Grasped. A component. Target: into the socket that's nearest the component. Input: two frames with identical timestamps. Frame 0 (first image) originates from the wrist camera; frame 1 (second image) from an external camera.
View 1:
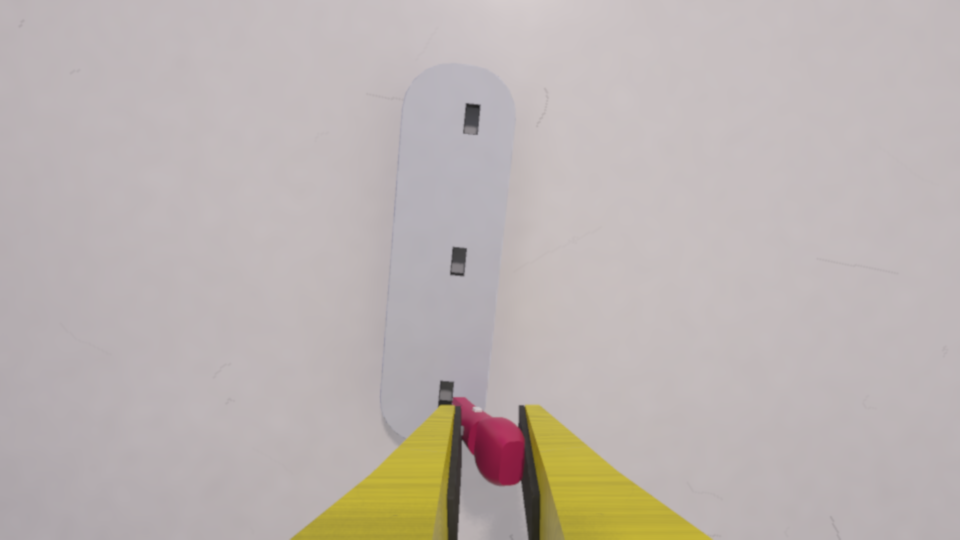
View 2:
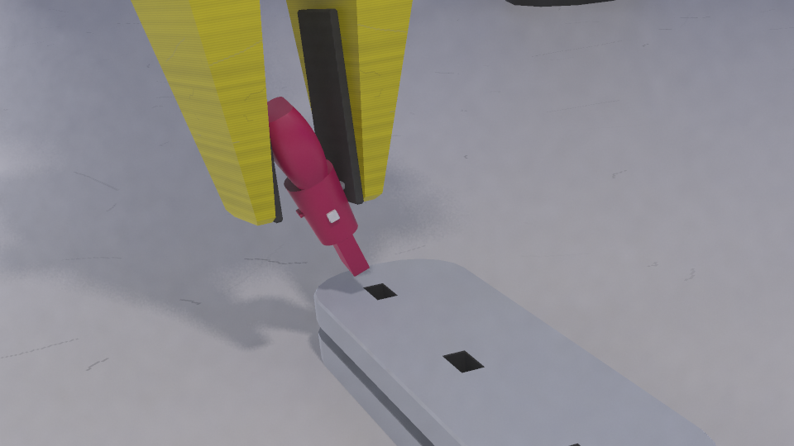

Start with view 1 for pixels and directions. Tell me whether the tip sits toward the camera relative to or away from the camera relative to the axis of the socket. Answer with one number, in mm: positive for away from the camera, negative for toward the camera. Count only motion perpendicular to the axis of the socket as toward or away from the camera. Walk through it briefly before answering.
View 1: tip at (457, 409), socket at (445, 394)
View 2: tip at (356, 265), socket at (380, 291)
Let g be the gap along the axis, d the offset away from view 1's camera, and s the offset to the right in view 1
s ≈ 3.5 mm
In view 1 it looks 3.5 mm out along the axis: 0.37 g + 0.93 d - 0.03 s = 3.5
In view 2 it looks 5.3 mm out along the axis: 0.94 g + 0.33 d - 0.1 s = 5.3
Solving: g = 5.4 mm, d = 1.7 mm
Answer: 1.7
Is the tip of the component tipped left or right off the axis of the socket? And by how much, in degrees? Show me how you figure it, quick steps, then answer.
Tip at (457, 409)
30 mm back along its center line: (503, 454)
If it were straight, that would be at (452, 465)
The difference has a component of 49.5 px right
At about 4.57 px/mm, that's 49.5 / 4.57 = 10.8 mm
Its rear end leans asin(10.8 / 30) = 21° that way, so its tip points left
Answer: Left, 21°
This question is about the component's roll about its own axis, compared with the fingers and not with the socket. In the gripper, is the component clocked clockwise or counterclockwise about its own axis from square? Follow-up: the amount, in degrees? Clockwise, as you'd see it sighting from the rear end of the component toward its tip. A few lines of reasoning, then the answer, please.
Across its tip, its midline runs from (455, 422) to (458, 396)
Square in the fingers, that would run from (457, 422) to (456, 396)
So it's rolled about 8° clockwise
Answer: Clockwise, 8°
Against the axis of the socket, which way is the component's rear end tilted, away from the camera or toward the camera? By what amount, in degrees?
Toward, 6°
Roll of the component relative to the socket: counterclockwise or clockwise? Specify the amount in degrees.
Clockwise, 2°
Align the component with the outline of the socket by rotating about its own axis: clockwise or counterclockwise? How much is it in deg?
Counterclockwise, 2°
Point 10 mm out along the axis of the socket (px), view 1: (443, 408)
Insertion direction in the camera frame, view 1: [-0.01, -0.13, 0.99]
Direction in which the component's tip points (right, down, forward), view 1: [-0.38, -0.07, 0.92]
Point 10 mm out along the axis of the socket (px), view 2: (374, 240)
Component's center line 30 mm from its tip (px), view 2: (285, 132)
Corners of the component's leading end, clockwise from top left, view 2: (342, 262), (357, 253), (370, 268), (354, 277)
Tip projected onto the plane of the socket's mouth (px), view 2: (359, 292)
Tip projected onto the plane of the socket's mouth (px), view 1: (457, 401)
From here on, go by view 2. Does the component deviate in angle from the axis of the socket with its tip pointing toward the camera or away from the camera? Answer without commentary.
Away
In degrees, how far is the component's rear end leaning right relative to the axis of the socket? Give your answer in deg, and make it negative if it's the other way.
-19
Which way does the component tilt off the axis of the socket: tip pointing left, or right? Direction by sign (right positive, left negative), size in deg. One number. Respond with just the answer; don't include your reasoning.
19
